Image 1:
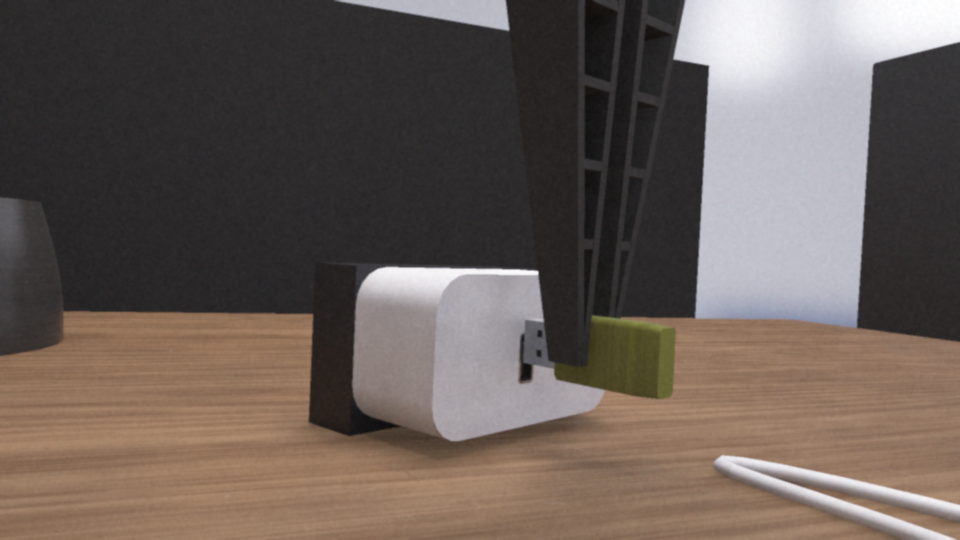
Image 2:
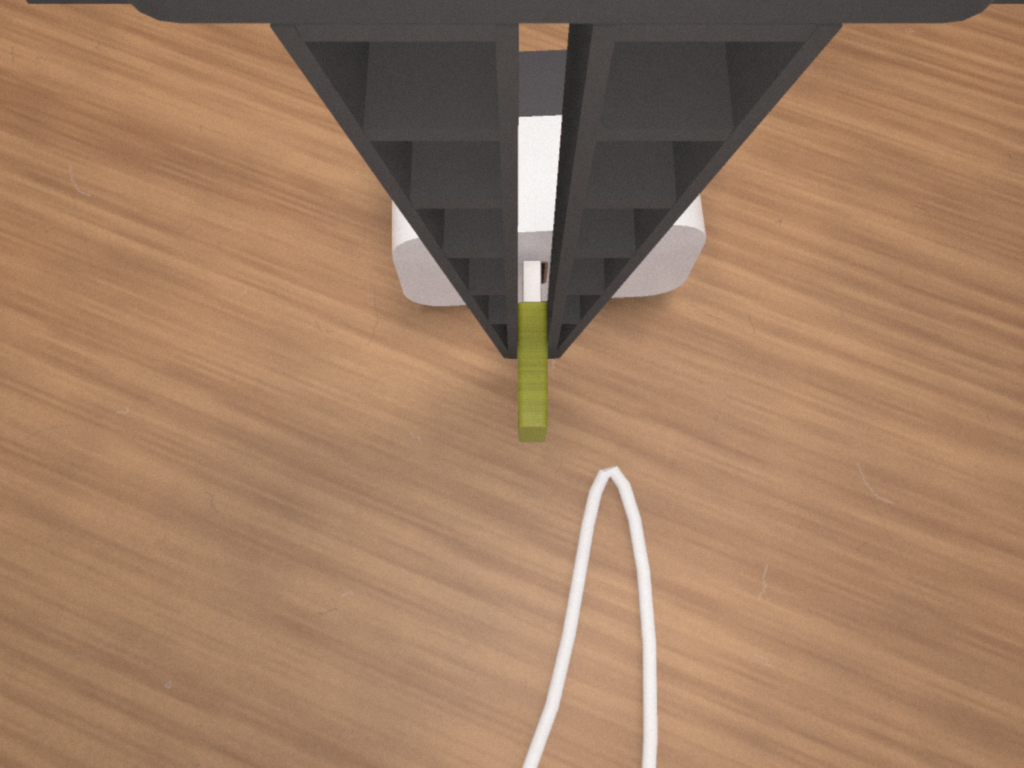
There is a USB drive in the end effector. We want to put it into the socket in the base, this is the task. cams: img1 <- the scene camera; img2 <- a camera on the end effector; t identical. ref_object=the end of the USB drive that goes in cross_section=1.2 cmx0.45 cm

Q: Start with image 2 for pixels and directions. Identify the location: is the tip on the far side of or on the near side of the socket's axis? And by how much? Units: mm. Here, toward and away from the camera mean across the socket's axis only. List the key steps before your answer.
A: Image 2: tip at (531, 270), socket at (534, 273)
Image 1: tip at (529, 340), socket at (526, 358)
Let g be the gap along the axis, d the offset away from image 2's camera, and s the offset to the right in image 2
s ≈ -0.8 mm
In image 2 it looks -0.8 mm out along the axis: 0.91 g + 0.42 d = -0.8
In image 1 it looks -4.9 mm across the axis (down is positive): 0.97 d - 0.24 s = -4.9
Solving: g = 1.5 mm, d = -5.2 mm
Answer: 5.2 mm to the near side

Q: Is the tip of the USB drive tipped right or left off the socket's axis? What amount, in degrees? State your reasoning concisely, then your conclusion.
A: Tip at (531, 270)
30 mm back along its center line: (532, 383)
If it were straight, that would be at (539, 383)
The difference has a component of 7.0 px left
At about 4.12 px/mm, that's 7.0 / 4.12 = 1.7 mm
Its tail end leans asin(1.7 / 30) = 3° that way, so its tip points right
Answer: 3° right

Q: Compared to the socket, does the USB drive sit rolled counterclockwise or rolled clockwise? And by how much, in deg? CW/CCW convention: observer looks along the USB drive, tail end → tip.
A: 1° counterclockwise

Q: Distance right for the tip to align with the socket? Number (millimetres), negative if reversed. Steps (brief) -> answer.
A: Tip at (531, 270), socket at (534, 273)
Gap along the axis ≈ 1.5 mm
Pushed straight in, it lands at (531, 264)
Its miss has a component of 3.3 px left
Scale that way ≈ 3.88 px/mm
Offset = 3.3 / 3.88 = 0.9 mm
Answer: 0.9
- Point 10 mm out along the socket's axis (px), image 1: (555, 363)
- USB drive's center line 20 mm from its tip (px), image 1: (587, 350)
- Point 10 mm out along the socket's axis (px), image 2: (537, 308)
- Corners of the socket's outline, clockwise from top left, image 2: (525, 263), (545, 262), (543, 282), (525, 283)
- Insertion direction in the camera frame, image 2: [-0.06, -0.95, 0.31]
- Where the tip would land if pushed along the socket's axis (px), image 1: (524, 339)

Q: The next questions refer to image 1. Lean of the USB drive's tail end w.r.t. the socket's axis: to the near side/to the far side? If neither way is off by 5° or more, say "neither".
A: neither

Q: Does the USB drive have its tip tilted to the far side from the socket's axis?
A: Yes
